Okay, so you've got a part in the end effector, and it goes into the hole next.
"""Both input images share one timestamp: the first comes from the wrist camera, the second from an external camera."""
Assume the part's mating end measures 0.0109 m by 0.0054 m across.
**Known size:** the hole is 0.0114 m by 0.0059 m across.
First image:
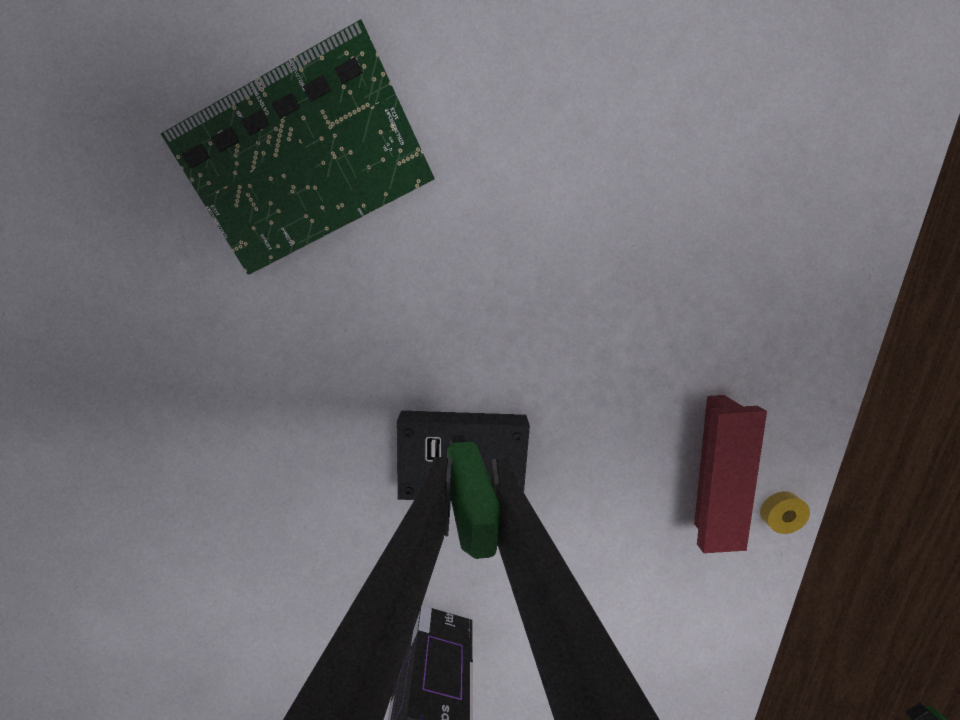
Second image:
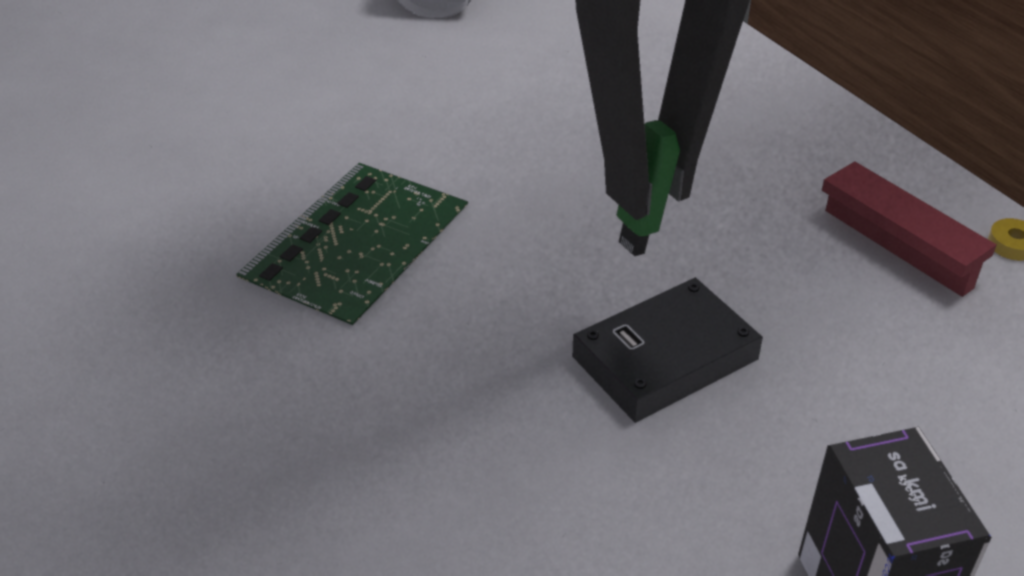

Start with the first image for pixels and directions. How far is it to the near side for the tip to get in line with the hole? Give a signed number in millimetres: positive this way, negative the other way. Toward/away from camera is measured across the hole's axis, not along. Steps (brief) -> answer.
The first image: tip at [457, 447], hole at [433, 449]
The second image: tip at [631, 247], hole at [628, 336]
Let g be the gap along the axis, d the offset away from the first image's camera, and s the offset to the right in the first image
s ≈ 10.0 mm
In the first image it looks -2.1 mm out along the axis: 0.48 g + 0.88 d - 0.05 s = -2.1
In the second image it looks 34.1 mm out along the axis: 0.71 g - 0.58 d + 0.41 s = 34.1
Solving: g = 28.2 mm, d = -17.2 mm
Answer: -17.2
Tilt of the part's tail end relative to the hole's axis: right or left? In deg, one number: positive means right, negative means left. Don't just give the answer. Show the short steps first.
Tip at [457, 447]
50 mm back along its center line: [482, 534]
If it were straight, that would be at [452, 535]
The difference has a component of 30.0 px right
At about 3.64 px/mm, that's 30.0 / 3.64 = 8.2 mm
Its tail end leans asin(8.2 / 50) = 9° that way, so its tip points left
Answer: 9
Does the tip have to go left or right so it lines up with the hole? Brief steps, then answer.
Tip at [457, 447], hole at [433, 449]
Gap along the axis ≈ 28.2 mm
Pushed straight in, it lands at [459, 417]
Its miss has a component of 21.8 px right
Scale that way ≈ 2.18 px/mm
Offset = 21.8 / 2.18 = 10.0 mm
Answer: left
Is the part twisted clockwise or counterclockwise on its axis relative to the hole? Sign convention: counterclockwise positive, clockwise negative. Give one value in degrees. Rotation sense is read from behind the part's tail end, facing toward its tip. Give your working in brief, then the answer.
Across its tip, its midline runs from [450, 447] to [464, 447]
Matched to the hole, that would run from [450, 447] to [464, 447]
So it's rolled about 0°
Answer: 0
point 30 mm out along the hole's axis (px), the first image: [426, 486]
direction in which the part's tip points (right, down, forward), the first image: [-0.18, -0.28, 0.94]
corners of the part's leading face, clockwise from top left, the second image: [617, 241], [628, 238], [645, 254], [634, 257]
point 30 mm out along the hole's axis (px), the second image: [633, 279]
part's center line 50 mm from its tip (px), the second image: [658, 135]
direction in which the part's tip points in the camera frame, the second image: [-0.14, 0.79, 0.60]
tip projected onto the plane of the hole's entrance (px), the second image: [627, 301]
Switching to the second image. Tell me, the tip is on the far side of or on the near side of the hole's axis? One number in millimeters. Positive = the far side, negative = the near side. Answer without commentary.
19.9
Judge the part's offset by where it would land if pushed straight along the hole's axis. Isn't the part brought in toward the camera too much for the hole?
No
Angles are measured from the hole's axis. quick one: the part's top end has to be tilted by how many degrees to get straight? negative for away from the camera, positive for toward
+6°
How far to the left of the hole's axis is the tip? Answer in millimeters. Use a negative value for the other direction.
1.8
